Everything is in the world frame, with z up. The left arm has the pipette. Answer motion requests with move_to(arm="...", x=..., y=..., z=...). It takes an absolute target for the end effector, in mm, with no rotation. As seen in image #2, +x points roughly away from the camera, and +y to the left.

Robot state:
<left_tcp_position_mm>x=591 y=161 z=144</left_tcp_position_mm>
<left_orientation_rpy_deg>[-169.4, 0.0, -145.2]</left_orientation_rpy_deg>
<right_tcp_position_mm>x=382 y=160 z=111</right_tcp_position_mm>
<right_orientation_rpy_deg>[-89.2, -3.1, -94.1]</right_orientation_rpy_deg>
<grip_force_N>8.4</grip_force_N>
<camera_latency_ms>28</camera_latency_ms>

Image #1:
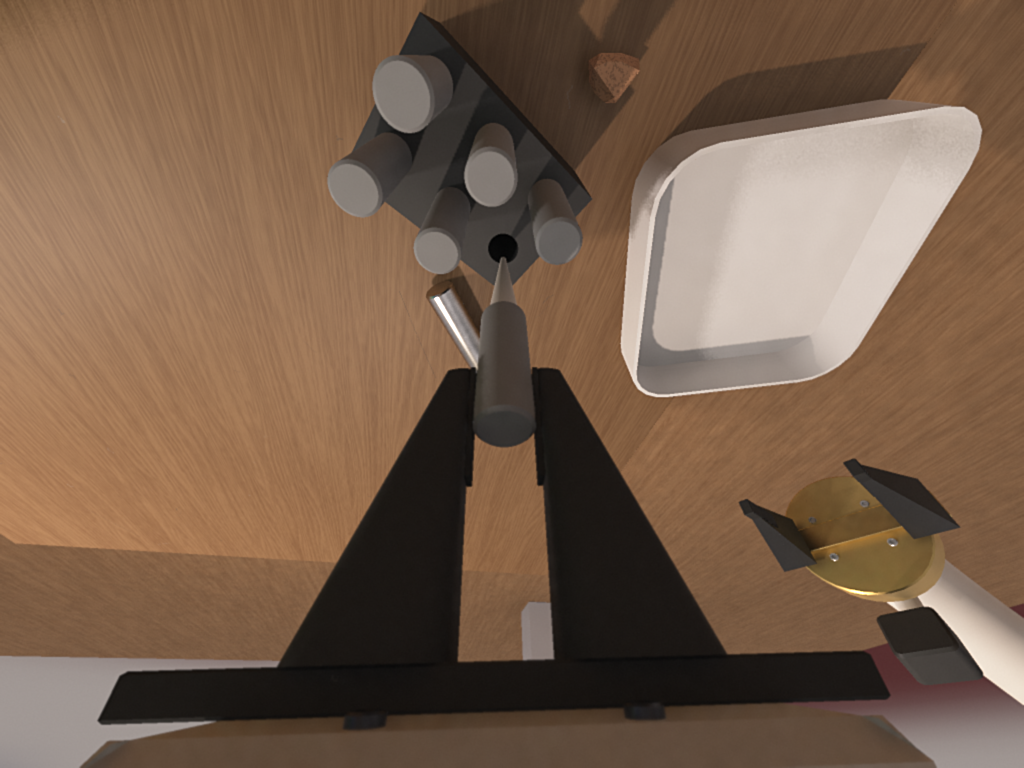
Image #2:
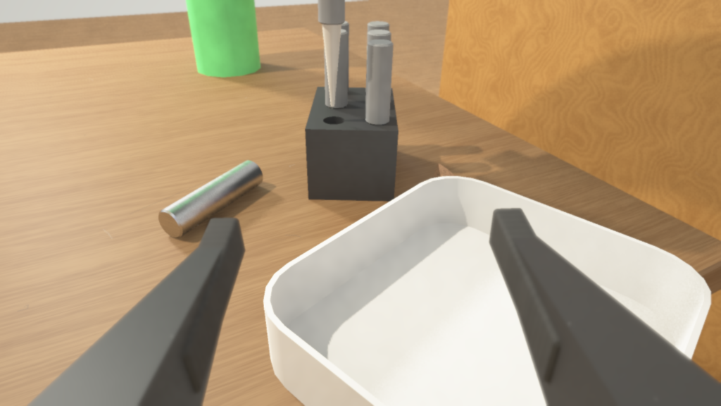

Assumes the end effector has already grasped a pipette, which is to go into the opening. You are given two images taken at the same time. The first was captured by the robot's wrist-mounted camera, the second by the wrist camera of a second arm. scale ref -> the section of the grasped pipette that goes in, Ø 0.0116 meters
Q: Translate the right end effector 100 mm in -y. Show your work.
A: Now at x=382 y=160 z=111
Move by x=0 y=-100 z=0
x: 382 + 0 = 382
y: 160 - 100 = 60
z: 111 + 0 = 111
Final answer: move_to(arm="right", x=382, y=60, z=111)

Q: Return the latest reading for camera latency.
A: 28 ms
